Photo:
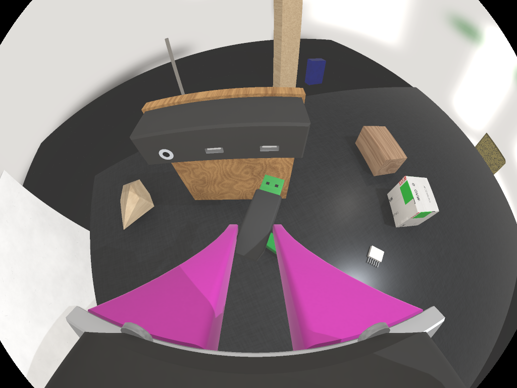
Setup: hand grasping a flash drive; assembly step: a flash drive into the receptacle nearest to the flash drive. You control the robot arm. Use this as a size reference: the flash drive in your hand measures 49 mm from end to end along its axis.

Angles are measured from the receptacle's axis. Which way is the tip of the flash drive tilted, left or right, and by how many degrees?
Right, 19 degrees

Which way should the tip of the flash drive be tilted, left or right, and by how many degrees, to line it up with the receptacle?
Left, 19 degrees

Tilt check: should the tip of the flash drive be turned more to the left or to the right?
left

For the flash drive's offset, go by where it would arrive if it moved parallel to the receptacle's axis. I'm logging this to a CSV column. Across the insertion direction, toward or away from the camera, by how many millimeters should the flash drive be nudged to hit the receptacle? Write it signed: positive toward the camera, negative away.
2.4

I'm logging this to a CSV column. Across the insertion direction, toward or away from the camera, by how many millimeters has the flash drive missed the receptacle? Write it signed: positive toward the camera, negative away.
-2.4

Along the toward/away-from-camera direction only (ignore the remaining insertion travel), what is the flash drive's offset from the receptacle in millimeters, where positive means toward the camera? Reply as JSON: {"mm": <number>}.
{"mm": -2.4}

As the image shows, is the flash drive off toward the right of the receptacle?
Yes

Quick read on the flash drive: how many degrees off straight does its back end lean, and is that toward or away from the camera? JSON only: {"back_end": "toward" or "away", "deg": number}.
{"back_end": "toward", "deg": 4}

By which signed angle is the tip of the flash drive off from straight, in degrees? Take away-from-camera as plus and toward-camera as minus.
+4°
